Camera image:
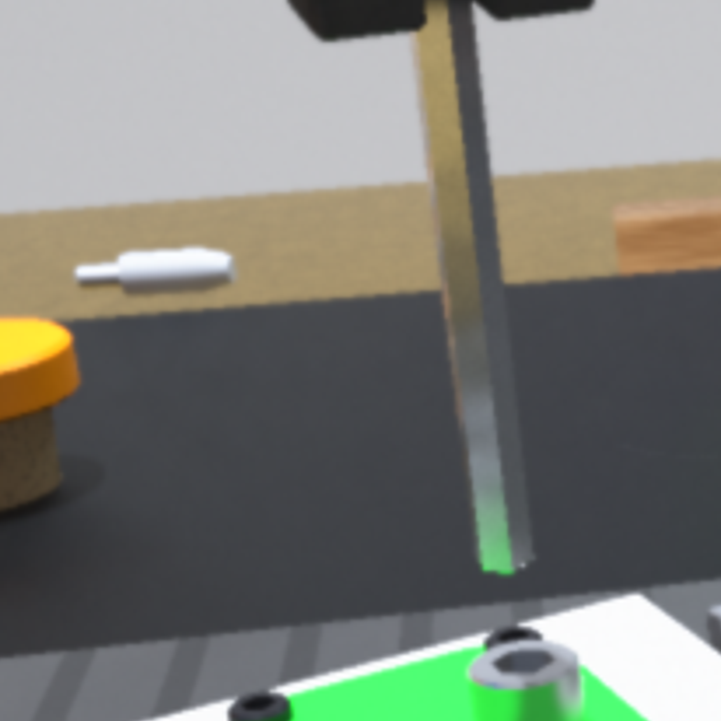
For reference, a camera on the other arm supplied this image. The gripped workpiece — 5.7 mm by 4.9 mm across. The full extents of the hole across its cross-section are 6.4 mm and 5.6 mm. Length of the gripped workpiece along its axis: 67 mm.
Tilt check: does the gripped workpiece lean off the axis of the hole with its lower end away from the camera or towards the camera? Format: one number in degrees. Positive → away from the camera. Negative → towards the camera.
7.1
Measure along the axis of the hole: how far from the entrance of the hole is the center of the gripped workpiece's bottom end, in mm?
10 mm
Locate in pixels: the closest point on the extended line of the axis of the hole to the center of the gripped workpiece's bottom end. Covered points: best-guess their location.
[510, 564]
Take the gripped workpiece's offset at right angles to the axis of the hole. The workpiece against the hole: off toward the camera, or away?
away
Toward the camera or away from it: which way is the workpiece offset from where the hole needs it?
Away
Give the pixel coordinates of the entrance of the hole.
[523, 661]
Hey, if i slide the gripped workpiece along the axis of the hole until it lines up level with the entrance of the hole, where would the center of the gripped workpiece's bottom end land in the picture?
[517, 656]
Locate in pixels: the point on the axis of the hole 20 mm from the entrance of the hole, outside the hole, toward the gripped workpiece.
[498, 466]
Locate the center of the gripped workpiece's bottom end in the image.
[504, 560]
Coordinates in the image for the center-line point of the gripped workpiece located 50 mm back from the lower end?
[442, 34]
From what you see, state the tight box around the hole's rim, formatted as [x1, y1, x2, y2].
[491, 649, 554, 674]
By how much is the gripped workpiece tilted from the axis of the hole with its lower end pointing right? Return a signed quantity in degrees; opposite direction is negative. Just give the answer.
-0.5
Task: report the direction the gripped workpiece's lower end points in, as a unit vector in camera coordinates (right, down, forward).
[0.02, 0.87, 0.50]
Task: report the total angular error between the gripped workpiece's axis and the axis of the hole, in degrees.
7.1°
